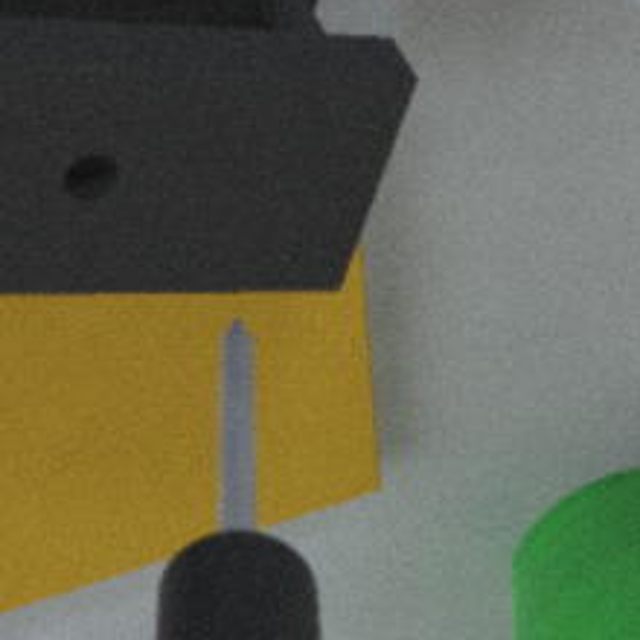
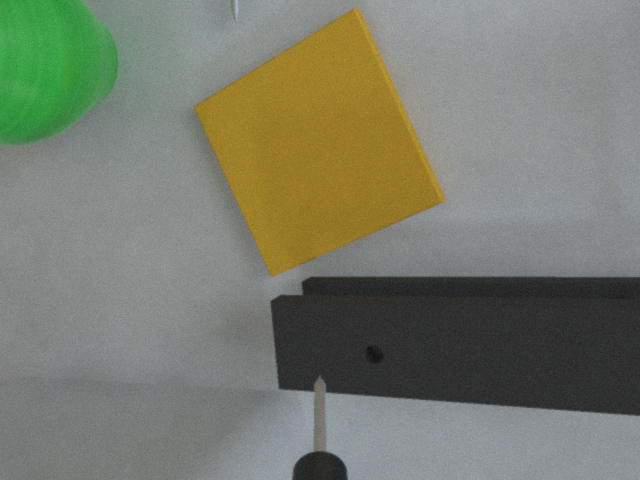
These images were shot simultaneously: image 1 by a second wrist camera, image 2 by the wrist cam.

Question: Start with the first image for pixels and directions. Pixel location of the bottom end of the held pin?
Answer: [236, 318]

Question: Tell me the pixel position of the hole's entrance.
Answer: [91, 178]

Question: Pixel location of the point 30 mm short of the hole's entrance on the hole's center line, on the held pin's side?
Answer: [182, 423]

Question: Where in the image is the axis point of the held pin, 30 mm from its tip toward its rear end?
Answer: [237, 545]

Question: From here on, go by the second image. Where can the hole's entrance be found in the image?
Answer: [373, 354]

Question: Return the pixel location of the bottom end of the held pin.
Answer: [319, 376]

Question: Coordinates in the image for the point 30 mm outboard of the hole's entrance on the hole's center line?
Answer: [336, 400]

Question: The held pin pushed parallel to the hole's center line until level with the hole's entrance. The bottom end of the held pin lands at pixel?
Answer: [343, 352]

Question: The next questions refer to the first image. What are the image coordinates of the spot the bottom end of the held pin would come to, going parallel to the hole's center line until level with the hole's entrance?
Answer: [178, 182]

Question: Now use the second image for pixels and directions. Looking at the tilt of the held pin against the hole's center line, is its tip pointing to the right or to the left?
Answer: left

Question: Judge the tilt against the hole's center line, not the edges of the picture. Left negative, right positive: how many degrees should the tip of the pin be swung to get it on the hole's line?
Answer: 21°

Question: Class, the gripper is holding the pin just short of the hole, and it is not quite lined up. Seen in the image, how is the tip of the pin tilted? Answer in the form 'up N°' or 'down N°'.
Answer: up 8°
